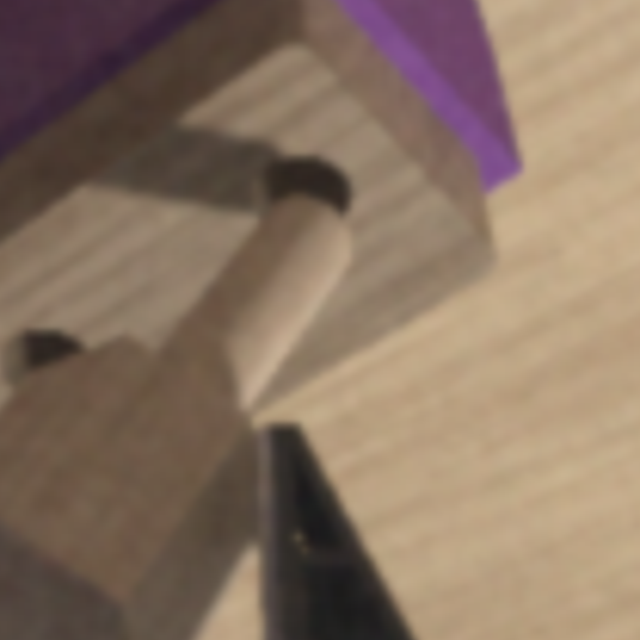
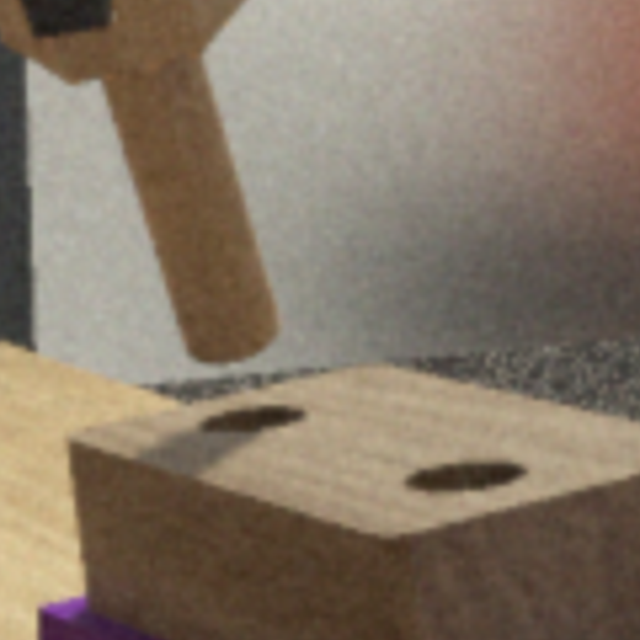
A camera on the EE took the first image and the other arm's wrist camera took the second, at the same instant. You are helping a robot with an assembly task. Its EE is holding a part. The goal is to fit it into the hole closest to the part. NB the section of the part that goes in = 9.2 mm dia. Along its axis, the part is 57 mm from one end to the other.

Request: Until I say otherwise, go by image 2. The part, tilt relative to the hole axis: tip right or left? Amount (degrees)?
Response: Right, 9°
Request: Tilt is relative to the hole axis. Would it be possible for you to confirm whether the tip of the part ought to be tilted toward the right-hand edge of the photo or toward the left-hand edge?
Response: It ought to be tilted toward the left-hand edge.
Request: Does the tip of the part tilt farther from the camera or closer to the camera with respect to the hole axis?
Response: Farther
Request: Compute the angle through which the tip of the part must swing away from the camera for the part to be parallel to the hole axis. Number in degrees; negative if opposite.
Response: -24
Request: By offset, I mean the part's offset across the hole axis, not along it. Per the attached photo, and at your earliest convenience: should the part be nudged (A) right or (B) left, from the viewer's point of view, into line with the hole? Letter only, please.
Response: A
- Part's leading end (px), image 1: (307, 238)
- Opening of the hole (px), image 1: (301, 197)
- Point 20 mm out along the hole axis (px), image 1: (310, 329)
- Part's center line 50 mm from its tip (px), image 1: (54, 575)
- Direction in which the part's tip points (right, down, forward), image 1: [0.43, -0.48, 0.76]
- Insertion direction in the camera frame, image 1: [0.01, -0.60, 0.80]
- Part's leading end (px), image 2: (233, 334)
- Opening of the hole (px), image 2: (252, 419)
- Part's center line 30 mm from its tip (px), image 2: (148, 56)
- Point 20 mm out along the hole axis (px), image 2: (229, 204)
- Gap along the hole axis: 8.0 mm
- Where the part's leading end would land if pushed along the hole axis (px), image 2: (242, 419)
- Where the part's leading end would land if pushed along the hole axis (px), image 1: (303, 188)
